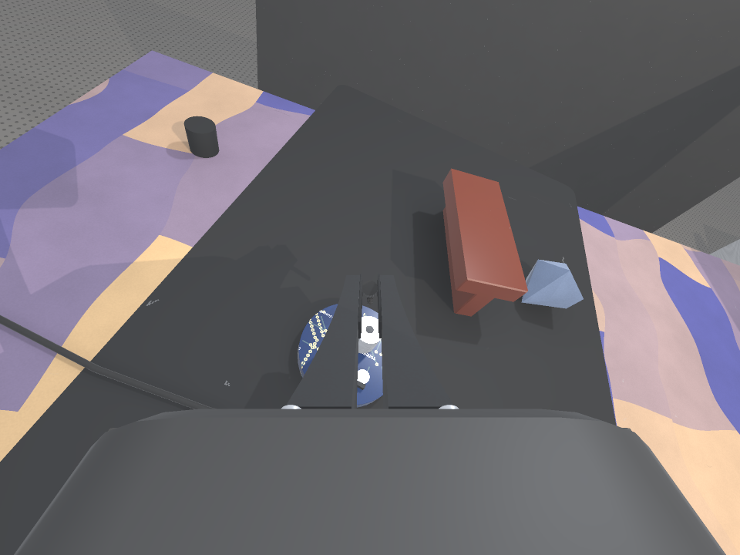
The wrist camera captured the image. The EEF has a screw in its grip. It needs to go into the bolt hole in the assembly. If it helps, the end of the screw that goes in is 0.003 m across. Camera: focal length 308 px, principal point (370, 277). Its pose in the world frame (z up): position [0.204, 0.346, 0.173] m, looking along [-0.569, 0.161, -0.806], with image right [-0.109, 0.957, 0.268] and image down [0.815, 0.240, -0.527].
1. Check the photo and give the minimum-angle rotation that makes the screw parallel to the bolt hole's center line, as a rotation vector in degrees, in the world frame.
[-14, -16, 0]
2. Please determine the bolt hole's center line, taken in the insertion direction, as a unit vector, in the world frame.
[0.00, 0.00, -1.00]
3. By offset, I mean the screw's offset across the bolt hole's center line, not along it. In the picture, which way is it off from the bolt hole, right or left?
left
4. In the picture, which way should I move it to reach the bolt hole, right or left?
right
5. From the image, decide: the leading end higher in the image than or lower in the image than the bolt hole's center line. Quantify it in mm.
higher, 9.2 mm
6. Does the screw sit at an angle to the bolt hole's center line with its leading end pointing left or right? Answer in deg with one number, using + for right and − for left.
15.1
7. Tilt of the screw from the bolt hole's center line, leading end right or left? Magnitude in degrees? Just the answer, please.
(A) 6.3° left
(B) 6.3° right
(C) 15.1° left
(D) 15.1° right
D
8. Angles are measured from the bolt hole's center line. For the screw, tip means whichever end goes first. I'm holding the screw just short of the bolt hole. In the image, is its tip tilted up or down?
Up
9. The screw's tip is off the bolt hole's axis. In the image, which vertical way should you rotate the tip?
Down
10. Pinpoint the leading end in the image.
(369, 302)
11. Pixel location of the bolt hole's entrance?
(369, 329)
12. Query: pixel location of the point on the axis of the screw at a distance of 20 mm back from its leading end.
(369, 290)
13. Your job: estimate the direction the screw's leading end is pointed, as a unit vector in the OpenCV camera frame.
[0.00, 0.33, 0.94]
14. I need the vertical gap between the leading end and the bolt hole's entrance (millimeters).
13.3 mm
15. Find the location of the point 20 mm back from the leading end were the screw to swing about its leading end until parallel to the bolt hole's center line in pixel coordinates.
(381, 282)
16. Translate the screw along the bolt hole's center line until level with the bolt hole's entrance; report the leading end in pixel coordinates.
(363, 313)
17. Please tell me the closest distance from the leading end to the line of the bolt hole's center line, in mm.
9.9 mm
